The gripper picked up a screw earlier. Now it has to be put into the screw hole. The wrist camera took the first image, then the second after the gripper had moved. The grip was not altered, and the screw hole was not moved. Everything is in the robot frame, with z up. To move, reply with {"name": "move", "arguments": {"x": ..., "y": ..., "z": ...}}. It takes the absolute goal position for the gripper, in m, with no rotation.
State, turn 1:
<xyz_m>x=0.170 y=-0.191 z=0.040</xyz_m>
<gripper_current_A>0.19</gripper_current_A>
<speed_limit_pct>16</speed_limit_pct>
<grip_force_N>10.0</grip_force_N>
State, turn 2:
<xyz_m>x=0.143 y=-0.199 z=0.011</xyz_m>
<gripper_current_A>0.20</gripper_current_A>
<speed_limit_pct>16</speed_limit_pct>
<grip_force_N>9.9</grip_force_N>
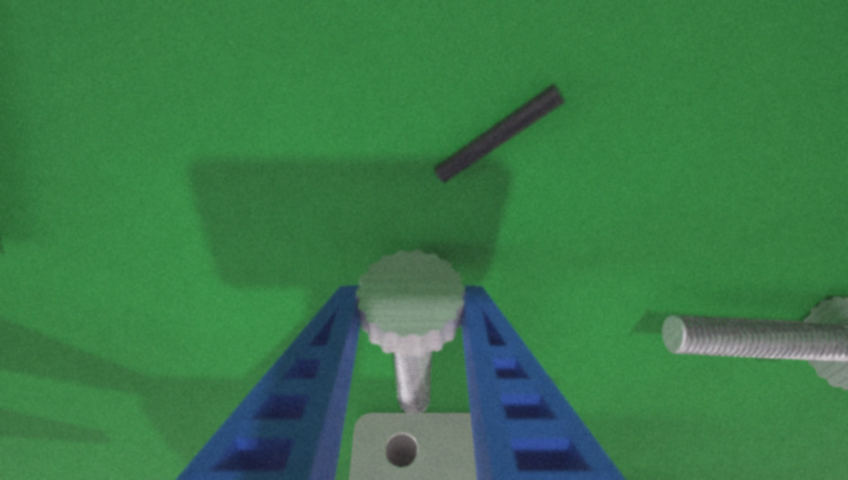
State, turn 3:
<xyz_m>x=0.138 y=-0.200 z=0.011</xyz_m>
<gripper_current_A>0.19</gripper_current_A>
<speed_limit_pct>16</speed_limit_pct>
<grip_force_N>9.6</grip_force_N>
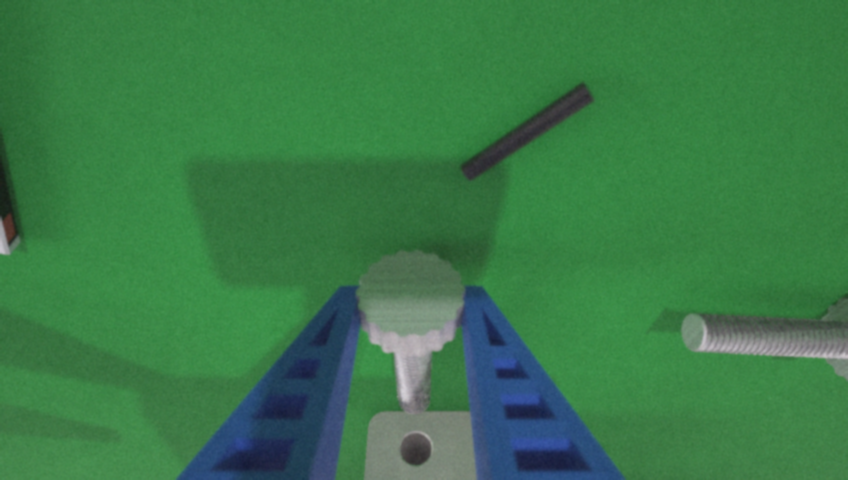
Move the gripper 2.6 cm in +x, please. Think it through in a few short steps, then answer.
Now at x=0.138 y=-0.200 z=0.011
Move by x=0.026 y=0.000 z=0.000
x: 0.138 + 0.026 = 0.164
y: -0.200 + 0.000 = -0.200
z: 0.011 + 0.000 = 0.011
So: {"name": "move", "arguments": {"x": 0.164, "y": -0.200, "z": 0.011}}
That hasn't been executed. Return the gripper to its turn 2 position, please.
{"name": "move", "arguments": {"x": 0.143, "y": -0.199, "z": 0.011}}
